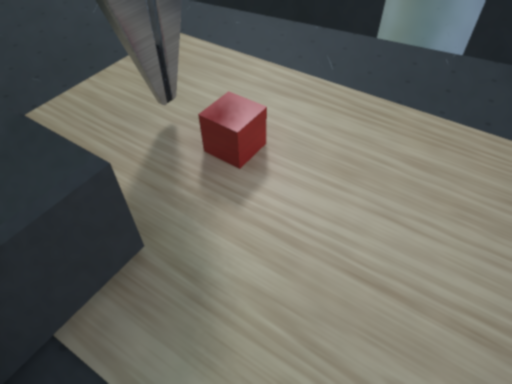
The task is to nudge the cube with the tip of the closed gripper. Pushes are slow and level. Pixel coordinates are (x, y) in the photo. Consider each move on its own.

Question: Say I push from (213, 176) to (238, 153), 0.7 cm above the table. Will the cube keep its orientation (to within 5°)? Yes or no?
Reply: No

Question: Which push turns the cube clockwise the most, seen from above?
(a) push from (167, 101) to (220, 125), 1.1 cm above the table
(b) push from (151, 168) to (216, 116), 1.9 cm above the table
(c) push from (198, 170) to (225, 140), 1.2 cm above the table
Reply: (b)

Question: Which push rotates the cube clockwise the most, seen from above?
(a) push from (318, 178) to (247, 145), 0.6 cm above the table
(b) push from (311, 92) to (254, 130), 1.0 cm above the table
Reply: (b)
